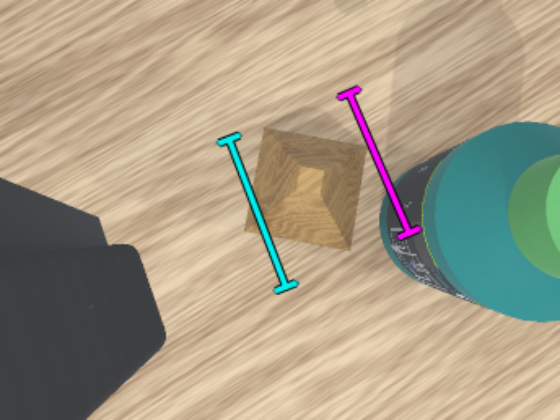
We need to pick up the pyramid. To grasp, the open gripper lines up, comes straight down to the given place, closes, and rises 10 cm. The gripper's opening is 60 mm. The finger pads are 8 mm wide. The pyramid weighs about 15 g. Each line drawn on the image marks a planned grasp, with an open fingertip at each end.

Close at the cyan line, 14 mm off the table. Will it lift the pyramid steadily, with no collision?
No.
